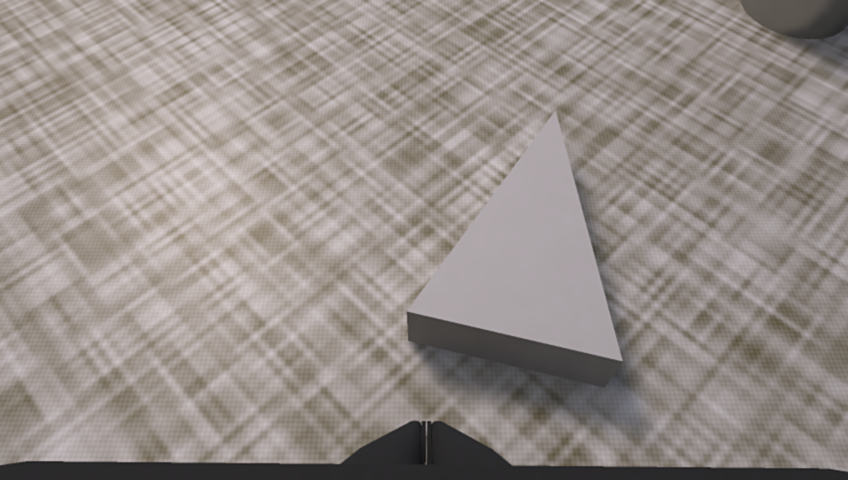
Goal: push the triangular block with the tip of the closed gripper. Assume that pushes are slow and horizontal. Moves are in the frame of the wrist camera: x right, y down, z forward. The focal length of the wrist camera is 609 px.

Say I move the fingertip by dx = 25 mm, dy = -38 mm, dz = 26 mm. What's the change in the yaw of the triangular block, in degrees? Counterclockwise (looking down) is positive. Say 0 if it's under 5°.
0
